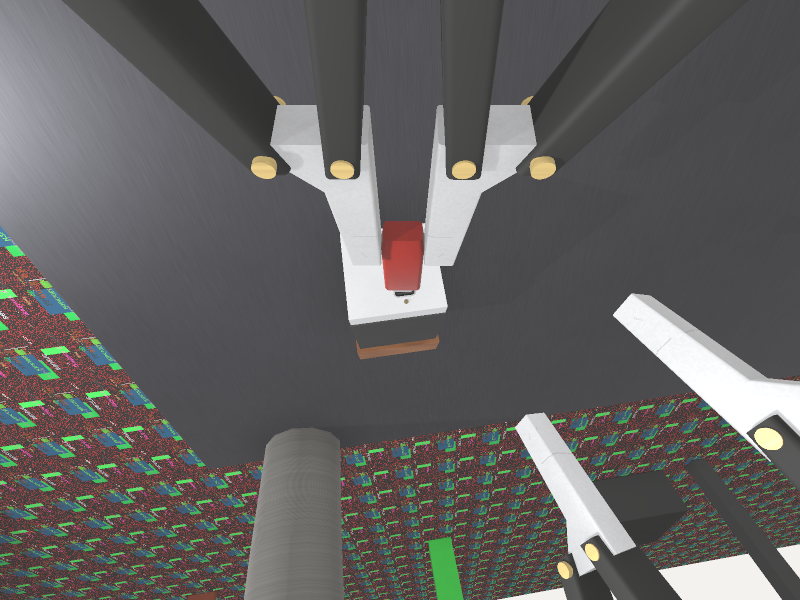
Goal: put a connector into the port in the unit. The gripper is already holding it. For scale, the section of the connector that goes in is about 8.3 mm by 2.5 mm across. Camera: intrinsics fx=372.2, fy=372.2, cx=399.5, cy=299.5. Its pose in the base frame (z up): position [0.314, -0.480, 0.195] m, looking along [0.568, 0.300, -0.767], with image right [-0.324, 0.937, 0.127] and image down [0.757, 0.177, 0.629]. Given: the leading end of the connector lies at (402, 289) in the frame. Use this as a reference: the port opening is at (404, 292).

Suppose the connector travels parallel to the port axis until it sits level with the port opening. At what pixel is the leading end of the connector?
(402, 302)
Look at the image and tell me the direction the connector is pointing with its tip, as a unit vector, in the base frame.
[0.81, 0.35, -0.47]
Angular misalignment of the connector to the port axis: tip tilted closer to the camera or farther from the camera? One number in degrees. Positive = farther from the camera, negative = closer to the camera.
-3.3
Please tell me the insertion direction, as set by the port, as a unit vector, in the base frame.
[0.79, 0.33, -0.52]
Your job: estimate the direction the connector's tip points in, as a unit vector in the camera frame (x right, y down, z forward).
[0.01, 0.38, 0.92]
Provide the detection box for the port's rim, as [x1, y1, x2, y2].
[394, 288, 414, 296]
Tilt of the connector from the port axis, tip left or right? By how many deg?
1.0° right
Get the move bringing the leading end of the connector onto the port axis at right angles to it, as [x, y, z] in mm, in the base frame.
[-2.8, 0.8, -3.7]
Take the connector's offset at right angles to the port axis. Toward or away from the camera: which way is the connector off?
Toward the camera
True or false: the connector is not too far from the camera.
True
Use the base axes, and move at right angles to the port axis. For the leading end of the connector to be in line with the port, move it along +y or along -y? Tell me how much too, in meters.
0.001 m +y
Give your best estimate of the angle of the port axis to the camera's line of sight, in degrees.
20.3
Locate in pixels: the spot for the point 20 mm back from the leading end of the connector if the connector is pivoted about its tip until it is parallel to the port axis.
(403, 268)
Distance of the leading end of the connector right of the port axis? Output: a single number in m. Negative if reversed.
-0.001
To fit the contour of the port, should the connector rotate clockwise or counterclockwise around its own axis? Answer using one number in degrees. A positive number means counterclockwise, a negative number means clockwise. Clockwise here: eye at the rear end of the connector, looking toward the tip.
8.6
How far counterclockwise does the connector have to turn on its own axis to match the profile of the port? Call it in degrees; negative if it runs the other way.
8.6
